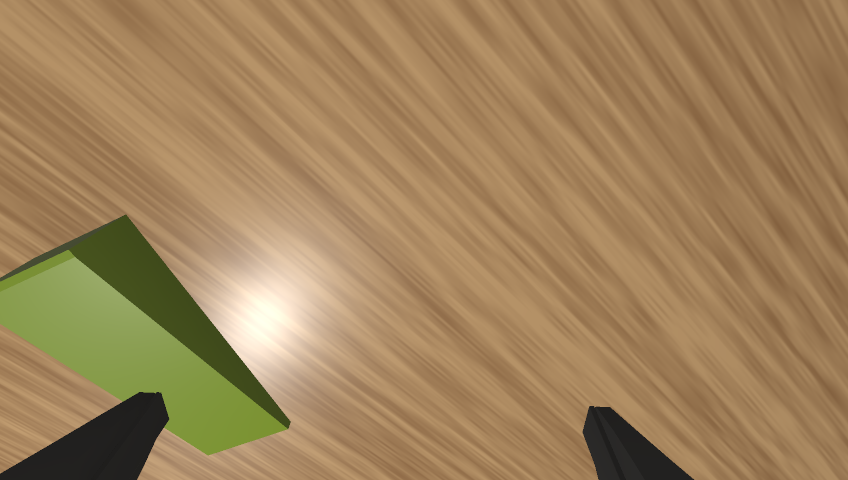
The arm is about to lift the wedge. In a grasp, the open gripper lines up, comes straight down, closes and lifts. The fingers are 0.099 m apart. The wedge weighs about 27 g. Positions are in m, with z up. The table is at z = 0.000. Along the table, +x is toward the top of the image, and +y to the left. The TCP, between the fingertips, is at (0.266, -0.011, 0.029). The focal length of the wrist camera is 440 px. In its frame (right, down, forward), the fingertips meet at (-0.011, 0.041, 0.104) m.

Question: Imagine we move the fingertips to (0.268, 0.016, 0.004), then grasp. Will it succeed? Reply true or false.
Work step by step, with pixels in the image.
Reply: Open fingertips: (117, 333) and (464, 345)
Their height above the table: 0.004 m
Way in: a finger hits the wedge at (73, 348).
Answer: false

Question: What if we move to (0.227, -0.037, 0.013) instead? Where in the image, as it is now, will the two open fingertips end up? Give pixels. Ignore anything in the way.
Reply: (309, 460) and (632, 470)
